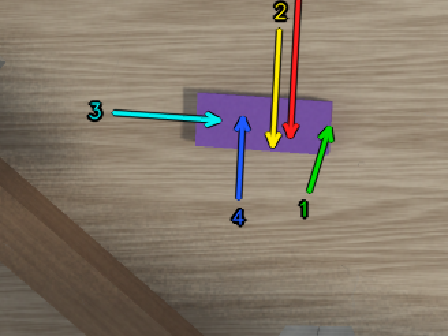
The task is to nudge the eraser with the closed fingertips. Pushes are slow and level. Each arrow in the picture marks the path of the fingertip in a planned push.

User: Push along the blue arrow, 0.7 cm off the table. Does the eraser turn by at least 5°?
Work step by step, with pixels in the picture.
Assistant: The push goes from (238, 198) to (242, 118).
In the picture, it goes mostly up.
The center of mass is at (265, 123).
The push's line passes left of the center of mass.
Pushing up, left of the center of mass, turns it clockwise.
Answer: Yes.
